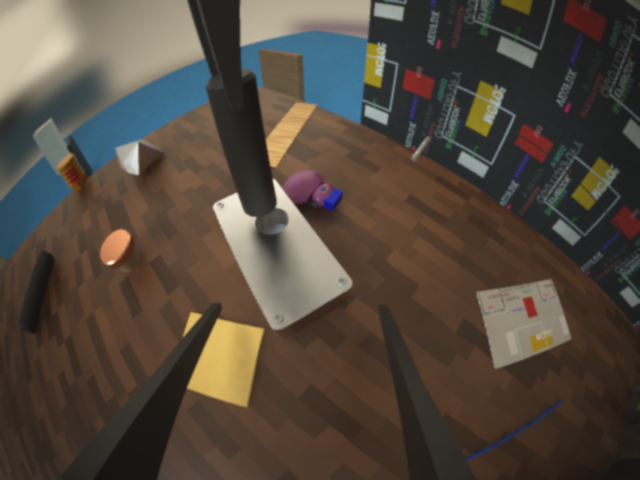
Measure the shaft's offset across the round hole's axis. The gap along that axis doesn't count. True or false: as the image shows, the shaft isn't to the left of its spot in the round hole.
False
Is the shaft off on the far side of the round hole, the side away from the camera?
Yes
